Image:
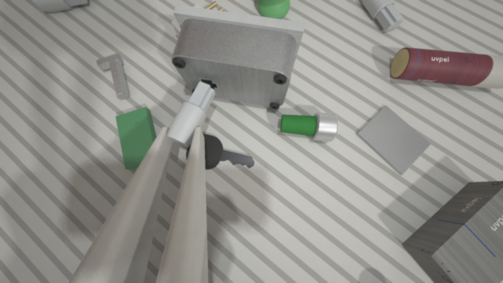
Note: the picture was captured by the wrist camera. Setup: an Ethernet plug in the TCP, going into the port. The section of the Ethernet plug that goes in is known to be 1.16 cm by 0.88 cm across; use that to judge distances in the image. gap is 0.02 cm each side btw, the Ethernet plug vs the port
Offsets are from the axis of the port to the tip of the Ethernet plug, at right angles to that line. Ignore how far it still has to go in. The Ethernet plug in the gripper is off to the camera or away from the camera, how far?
To the camera, 3.3 mm.
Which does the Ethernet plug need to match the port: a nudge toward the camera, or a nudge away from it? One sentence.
It needs a nudge away from the camera.
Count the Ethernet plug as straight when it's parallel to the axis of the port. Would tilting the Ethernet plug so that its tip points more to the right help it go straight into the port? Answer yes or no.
no
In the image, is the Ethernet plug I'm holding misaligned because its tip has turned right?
Yes
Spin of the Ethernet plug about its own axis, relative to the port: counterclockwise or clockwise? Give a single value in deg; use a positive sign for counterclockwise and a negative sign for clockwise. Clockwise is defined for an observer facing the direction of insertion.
-2
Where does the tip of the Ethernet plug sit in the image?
(206, 88)
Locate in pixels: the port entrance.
(208, 84)
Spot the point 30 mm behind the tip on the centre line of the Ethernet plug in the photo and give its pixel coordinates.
(183, 131)
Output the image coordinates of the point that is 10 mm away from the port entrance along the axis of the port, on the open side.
(204, 98)
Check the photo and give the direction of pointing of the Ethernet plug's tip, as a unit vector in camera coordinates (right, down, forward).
[0.39, -0.88, 0.26]
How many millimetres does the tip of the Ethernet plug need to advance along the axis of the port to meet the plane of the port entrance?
4.1 mm
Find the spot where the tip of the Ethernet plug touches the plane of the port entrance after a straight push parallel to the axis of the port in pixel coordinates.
(208, 82)
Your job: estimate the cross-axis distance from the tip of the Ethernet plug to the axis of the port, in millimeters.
3.3 mm
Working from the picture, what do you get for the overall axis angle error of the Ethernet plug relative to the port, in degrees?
12°
